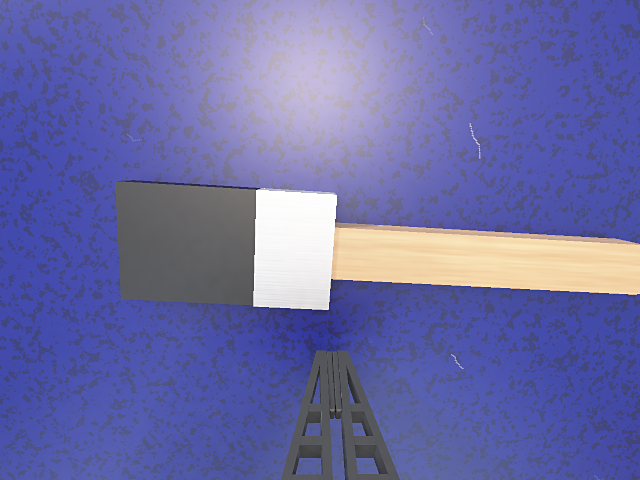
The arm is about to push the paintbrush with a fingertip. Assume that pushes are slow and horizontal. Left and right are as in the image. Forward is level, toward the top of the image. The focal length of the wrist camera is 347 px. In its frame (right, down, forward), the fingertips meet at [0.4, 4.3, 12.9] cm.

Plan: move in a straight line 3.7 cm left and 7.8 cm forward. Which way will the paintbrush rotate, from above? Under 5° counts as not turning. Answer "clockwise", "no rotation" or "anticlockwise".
clockwise

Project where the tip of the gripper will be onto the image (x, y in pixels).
[217, 135]

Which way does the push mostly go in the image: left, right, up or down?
up

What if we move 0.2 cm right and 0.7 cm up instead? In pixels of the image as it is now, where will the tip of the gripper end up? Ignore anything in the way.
[337, 365]
